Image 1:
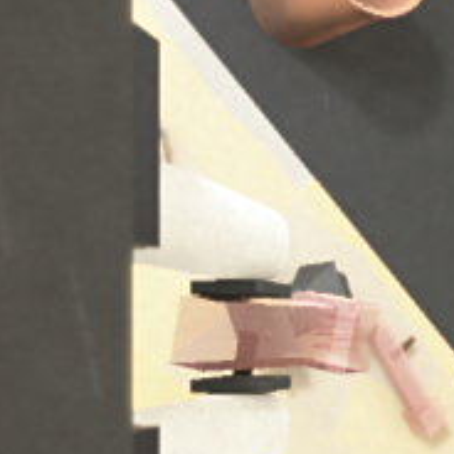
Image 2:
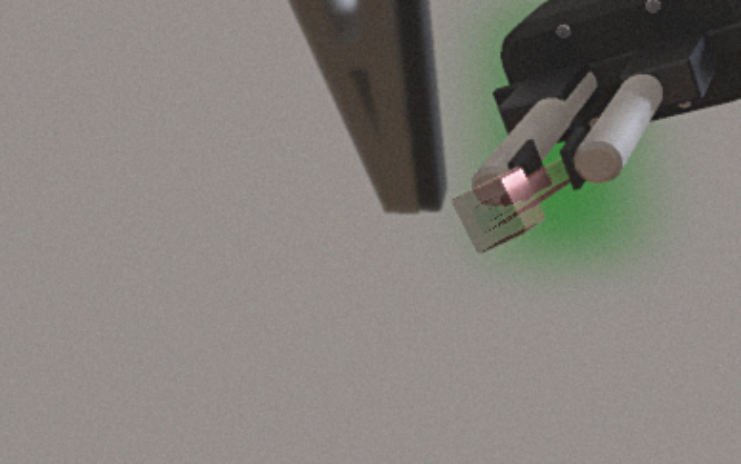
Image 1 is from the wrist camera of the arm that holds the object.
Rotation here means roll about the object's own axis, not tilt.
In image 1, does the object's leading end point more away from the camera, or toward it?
away
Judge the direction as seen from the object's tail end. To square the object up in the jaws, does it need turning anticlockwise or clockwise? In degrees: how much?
anticlockwise, 11.6°
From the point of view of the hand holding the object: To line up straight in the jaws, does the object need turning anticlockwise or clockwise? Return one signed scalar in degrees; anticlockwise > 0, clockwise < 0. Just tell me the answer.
11.6
